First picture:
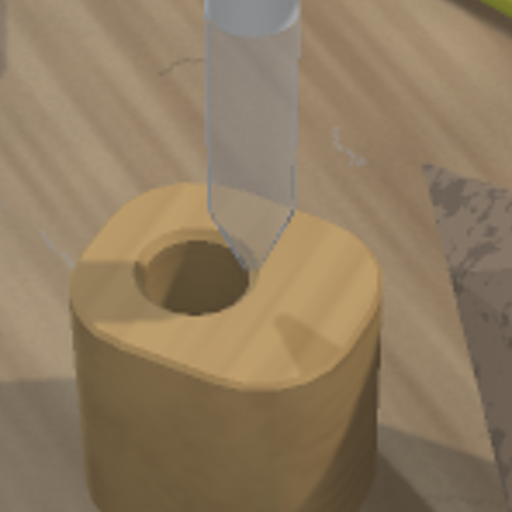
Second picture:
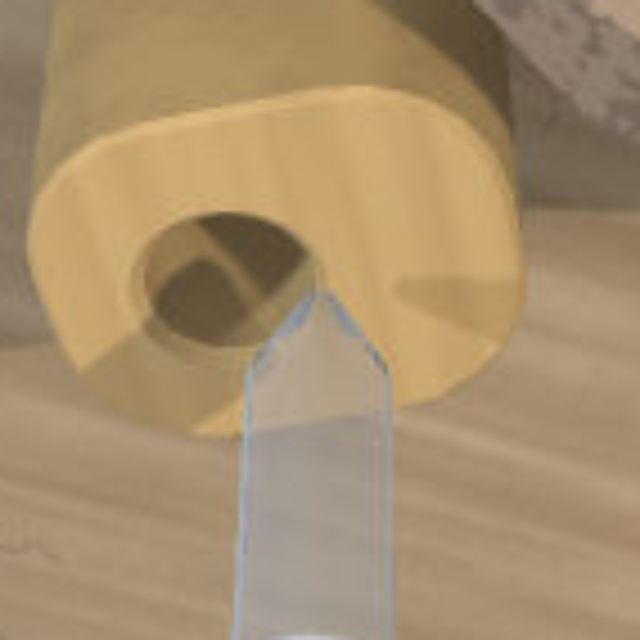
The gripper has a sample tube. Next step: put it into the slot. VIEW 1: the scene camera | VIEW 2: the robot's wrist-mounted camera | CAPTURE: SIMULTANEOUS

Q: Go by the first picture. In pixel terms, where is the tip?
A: [251, 263]
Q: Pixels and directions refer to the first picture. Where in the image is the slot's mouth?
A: [196, 271]
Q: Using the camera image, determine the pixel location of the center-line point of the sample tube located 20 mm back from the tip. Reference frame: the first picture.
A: [251, 114]
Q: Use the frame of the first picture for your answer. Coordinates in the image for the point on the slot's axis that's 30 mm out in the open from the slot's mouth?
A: [188, 53]
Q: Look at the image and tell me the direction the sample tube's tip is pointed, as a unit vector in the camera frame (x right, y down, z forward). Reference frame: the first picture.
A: [-0.08, 0.68, 0.72]
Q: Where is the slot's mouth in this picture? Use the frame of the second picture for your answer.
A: [229, 292]
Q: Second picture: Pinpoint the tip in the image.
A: [320, 303]
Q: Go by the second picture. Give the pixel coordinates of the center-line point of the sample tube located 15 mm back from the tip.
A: [316, 464]
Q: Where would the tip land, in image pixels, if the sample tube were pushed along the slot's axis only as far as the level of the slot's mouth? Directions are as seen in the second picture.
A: [319, 268]
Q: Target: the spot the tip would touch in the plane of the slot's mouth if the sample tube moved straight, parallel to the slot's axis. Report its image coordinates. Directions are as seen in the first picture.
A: [251, 286]
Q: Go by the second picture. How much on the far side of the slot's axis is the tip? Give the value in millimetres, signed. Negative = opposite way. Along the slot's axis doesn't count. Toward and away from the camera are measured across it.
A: -2
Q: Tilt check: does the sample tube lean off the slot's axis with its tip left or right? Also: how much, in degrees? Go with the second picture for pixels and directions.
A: 1 degree right
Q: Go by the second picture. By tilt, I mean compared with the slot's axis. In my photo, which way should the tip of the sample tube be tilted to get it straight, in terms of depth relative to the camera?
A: Toward the camera
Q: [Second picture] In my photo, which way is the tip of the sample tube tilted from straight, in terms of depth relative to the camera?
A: Away from the camera
